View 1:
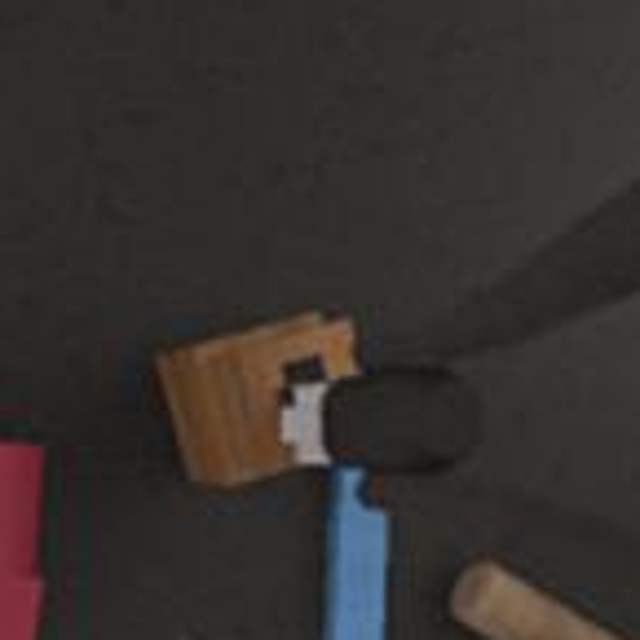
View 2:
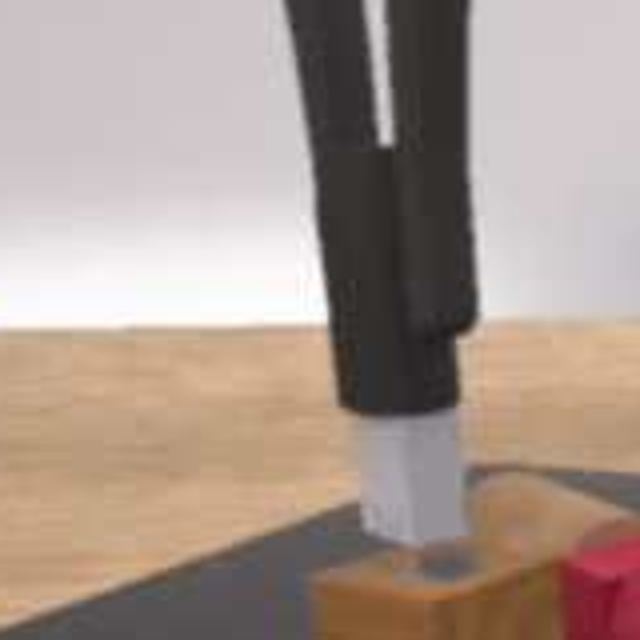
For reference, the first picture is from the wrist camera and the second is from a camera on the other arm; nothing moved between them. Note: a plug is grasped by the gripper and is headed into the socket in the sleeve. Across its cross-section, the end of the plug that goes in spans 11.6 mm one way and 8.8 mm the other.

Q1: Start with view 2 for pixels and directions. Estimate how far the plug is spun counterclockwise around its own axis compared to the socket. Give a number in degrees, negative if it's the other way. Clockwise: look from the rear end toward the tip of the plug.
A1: -14
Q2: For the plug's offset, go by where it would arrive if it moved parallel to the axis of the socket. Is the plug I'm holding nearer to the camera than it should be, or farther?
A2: It's farther than it should be.
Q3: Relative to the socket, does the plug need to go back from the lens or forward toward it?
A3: Forward toward the lens, 4.3 mm.
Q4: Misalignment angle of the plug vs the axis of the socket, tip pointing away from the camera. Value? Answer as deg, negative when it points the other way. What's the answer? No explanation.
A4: 1
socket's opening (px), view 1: (310,395)
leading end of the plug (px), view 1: (315,424)
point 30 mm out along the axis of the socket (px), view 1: (394,388)
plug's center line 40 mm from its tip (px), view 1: (441,419)
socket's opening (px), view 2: (433,567)
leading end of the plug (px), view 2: (415,534)
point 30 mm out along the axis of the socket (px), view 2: (406,302)
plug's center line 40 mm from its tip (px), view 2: (374,178)
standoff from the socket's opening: 3.0 mm
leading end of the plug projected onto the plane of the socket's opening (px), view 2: (418,559)
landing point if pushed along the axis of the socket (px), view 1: (308,424)
